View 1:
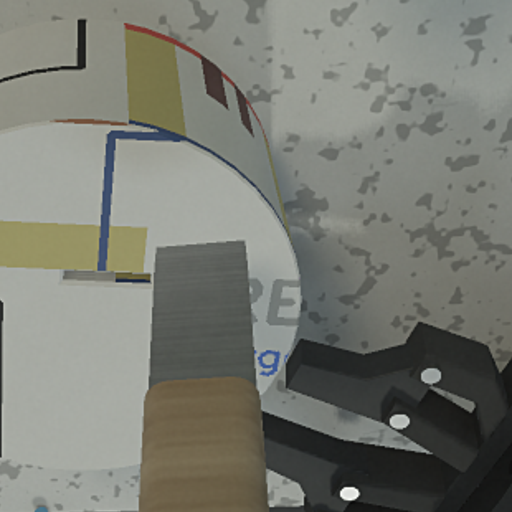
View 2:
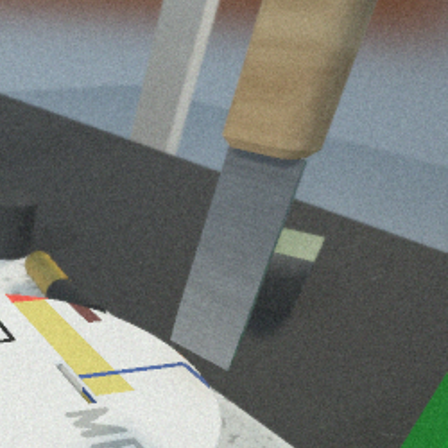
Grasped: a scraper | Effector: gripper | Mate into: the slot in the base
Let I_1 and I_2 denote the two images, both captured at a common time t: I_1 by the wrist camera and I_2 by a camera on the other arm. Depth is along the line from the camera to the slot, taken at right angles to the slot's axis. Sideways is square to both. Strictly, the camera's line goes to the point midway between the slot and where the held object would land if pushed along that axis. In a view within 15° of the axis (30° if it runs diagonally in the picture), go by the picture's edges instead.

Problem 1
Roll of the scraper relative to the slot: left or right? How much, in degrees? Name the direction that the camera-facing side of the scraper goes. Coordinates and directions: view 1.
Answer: 11° left
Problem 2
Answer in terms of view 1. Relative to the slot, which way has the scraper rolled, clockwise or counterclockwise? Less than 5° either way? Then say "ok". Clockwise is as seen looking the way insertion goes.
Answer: counterclockwise
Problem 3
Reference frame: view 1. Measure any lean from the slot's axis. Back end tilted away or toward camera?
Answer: toward
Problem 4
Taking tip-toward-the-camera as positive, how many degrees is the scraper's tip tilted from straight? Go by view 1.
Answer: -3 degrees
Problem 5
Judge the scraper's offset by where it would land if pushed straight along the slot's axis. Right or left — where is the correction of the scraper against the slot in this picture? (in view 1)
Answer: Left
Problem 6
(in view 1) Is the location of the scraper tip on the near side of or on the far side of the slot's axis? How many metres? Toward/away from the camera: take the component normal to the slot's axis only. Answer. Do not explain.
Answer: 0.0178 m to the near side
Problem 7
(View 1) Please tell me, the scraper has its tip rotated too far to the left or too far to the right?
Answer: Too far to the right.
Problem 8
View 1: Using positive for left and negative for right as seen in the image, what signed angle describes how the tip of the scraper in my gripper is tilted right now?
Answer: -4°
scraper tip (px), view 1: (200, 244)
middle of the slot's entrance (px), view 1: (107, 279)
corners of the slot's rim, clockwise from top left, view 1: (63, 272), (152, 276), (150, 285), (62, 282)
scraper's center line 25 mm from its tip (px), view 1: (201, 320)
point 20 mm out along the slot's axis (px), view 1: (108, 338)
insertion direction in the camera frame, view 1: [0.02, -0.60, 0.80]
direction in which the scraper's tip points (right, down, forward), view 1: [0.09, -0.56, 0.82]
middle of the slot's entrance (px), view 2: (75, 380)
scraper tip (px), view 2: (198, 354)
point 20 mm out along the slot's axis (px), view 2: (92, 314)
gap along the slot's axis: 0.0156 m
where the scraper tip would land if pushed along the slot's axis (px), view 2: (179, 407)
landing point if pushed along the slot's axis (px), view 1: (194, 200)
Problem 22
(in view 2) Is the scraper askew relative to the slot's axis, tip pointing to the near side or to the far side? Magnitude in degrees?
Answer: 5° to the near side
